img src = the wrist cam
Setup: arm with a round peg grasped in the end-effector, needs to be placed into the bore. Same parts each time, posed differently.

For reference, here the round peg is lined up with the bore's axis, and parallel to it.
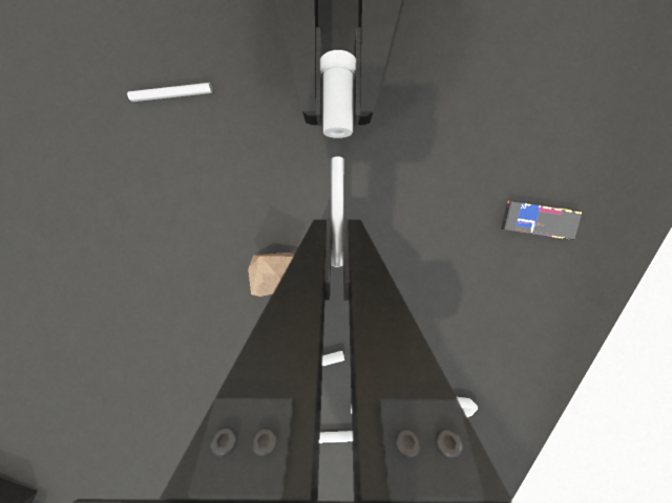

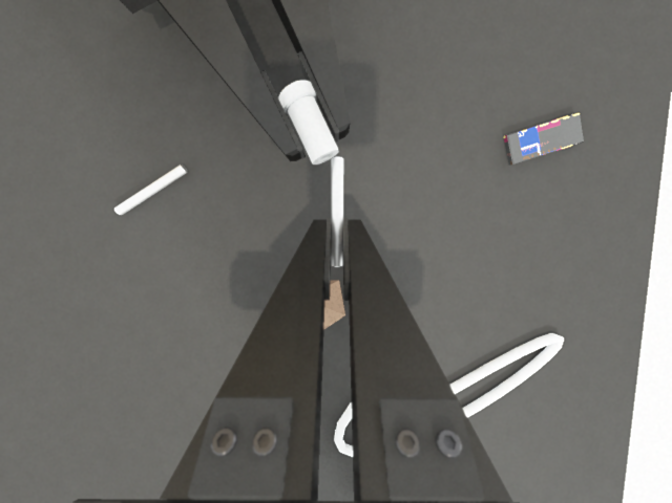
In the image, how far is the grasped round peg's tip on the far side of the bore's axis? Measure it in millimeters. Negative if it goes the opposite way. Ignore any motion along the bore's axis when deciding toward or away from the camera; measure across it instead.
+2.3
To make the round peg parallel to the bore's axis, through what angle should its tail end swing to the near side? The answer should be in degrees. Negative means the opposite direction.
-4
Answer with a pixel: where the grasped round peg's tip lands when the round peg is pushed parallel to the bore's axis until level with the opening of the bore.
(335, 153)
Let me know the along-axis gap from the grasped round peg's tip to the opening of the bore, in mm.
2.0 mm

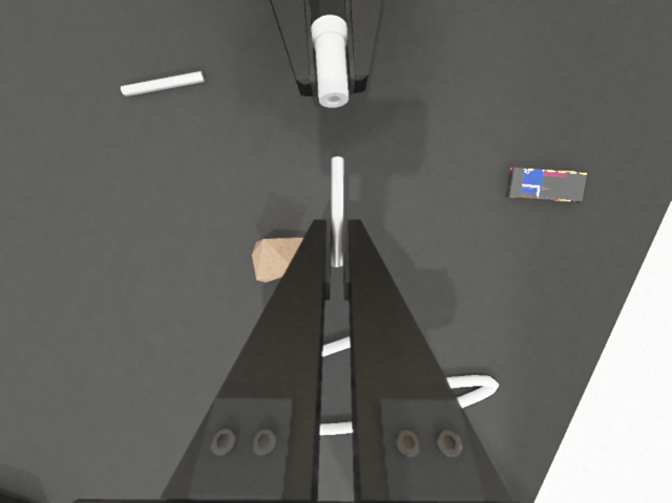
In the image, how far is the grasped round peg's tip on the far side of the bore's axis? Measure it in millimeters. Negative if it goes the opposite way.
+1.4
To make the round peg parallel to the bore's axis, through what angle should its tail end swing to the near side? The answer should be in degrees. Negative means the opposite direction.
+2
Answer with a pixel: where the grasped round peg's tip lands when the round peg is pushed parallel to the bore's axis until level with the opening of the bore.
(333, 102)
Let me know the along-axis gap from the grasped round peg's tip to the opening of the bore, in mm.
23.5 mm

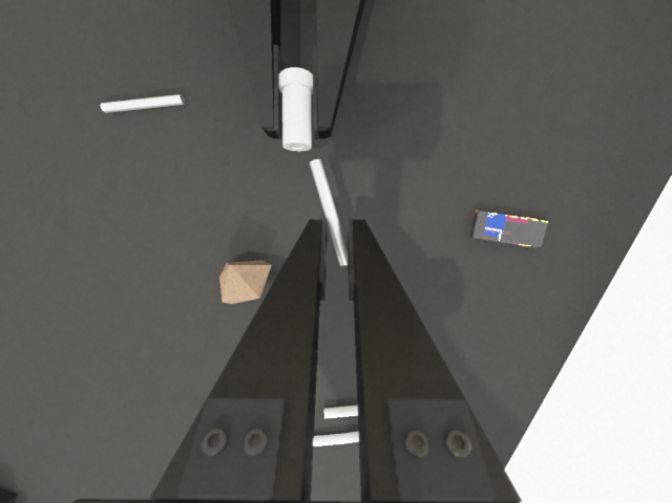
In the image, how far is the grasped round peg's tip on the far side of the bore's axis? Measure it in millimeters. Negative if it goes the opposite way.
-3.3
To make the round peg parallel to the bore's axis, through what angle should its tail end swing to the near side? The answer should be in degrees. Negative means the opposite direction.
-2
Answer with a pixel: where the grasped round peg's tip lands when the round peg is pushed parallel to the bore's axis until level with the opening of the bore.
(315, 145)
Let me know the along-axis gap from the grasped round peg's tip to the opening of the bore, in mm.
6.7 mm

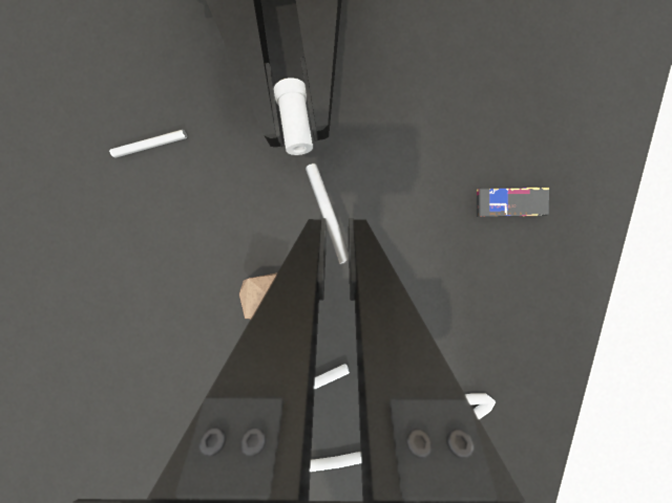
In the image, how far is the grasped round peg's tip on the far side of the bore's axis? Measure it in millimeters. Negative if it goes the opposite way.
-2.3
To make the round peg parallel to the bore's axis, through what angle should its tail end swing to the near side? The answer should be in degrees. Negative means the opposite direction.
-8
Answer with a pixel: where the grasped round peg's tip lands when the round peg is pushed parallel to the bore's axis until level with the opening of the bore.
(307, 145)
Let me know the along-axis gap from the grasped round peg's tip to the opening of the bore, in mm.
9.7 mm

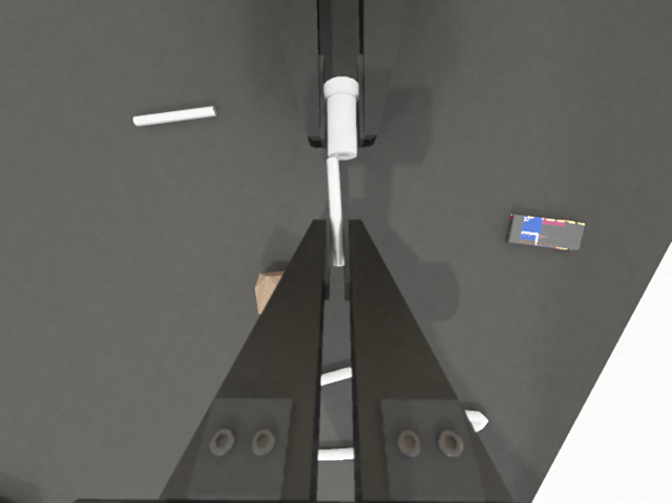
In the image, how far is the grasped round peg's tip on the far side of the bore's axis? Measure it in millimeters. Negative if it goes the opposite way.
+0.2
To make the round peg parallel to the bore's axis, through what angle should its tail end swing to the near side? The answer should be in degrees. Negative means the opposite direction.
-2
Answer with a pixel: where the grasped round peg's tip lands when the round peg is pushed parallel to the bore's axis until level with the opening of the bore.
(332, 156)
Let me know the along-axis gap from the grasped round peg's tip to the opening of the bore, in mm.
1.2 mm

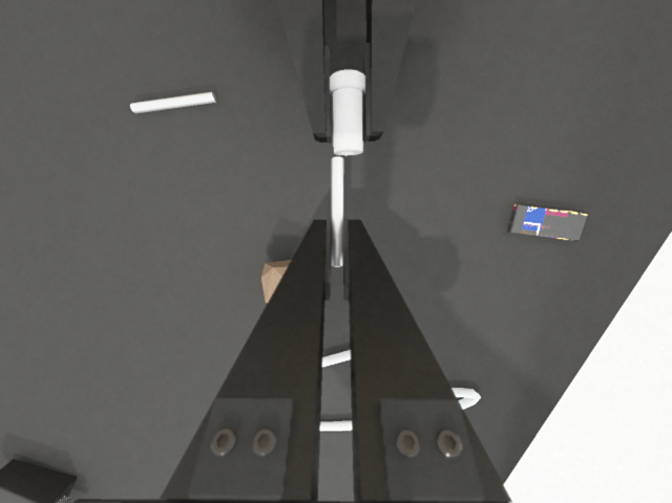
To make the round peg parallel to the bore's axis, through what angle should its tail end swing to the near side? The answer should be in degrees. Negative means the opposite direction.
-5
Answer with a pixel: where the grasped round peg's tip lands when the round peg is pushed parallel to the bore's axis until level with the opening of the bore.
(337, 152)
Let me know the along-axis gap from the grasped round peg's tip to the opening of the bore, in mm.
2.3 mm

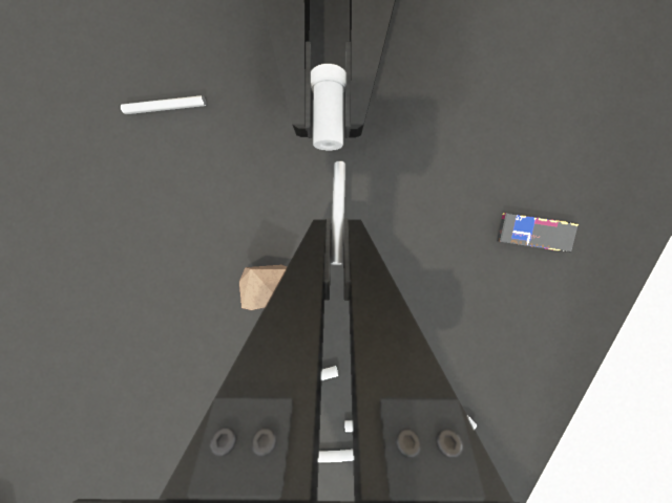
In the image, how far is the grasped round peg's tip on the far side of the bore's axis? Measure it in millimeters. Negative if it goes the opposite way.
+9.1
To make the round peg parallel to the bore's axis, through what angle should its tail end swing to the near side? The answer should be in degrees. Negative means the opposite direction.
-13
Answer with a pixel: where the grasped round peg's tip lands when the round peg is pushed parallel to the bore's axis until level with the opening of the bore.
(340, 152)
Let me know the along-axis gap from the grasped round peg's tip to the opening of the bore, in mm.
5.0 mm
